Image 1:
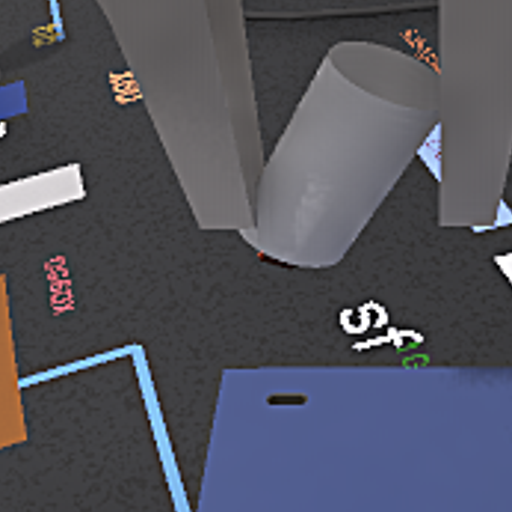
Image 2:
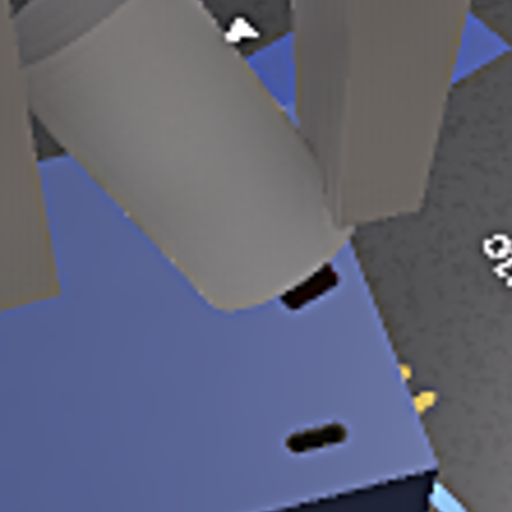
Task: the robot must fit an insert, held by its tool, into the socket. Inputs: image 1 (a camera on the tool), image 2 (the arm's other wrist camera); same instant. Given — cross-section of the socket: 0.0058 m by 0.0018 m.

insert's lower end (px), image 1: (276, 262)
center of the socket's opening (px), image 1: (287, 399)
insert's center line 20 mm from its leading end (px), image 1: (332, 170)
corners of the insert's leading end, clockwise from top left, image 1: (258, 253), (294, 263), (293, 270), (257, 260)
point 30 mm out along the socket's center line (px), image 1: (262, 240)
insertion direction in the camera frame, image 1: [0.00, 0.65, 0.76]
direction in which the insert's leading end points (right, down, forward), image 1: [-0.45, 0.40, 0.80]
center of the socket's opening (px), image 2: (316, 438)
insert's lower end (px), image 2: (314, 293)
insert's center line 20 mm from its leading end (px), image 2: (194, 149)
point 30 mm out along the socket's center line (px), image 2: (333, 266)
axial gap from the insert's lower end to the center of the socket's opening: 26.4 mm
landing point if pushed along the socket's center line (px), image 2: (303, 440)
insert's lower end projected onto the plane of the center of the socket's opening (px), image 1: (296, 399)
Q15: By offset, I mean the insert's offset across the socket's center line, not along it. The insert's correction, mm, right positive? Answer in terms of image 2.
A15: 1.3 mm
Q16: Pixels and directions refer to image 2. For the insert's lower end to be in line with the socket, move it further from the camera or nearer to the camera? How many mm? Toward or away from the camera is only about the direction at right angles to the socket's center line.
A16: 0.4 mm further
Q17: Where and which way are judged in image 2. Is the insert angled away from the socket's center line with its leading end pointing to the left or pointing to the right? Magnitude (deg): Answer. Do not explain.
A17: 30 degrees right
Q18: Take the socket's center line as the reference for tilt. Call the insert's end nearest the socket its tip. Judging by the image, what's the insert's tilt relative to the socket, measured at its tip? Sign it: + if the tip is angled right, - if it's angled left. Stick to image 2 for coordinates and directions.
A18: 30°
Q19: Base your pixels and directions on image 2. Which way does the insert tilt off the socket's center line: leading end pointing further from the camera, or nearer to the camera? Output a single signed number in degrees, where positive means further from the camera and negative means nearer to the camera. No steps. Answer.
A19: -2
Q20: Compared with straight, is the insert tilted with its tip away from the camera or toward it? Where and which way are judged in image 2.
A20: It's tilted with its tip toward the camera.
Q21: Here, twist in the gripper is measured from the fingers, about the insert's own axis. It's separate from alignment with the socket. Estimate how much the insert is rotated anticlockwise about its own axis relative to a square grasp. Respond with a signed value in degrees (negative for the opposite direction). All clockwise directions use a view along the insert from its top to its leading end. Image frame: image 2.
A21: -1
